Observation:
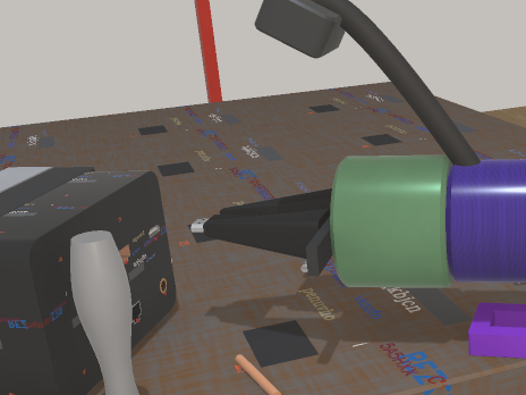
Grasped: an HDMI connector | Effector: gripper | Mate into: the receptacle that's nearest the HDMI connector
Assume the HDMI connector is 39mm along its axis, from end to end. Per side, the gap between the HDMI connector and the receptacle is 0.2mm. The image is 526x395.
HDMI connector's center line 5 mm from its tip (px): x=203, y=224
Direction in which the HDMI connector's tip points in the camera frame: [-0.99, 0.00, 0.16]
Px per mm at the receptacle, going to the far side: 0.8
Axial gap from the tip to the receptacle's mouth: 26.6 mm
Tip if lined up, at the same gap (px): x=195, y=230
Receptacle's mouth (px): x=154, y=230
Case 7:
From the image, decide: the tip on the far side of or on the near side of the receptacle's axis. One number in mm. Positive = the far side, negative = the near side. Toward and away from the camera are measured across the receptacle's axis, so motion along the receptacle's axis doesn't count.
-0.6
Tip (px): x=195, y=224
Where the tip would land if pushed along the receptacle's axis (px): x=153, y=225
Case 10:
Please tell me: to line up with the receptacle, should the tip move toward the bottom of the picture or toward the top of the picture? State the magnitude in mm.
3.5 mm down
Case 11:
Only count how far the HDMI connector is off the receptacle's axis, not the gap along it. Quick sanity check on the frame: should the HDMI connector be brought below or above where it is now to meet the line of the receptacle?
Below
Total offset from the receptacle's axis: 3.6 mm
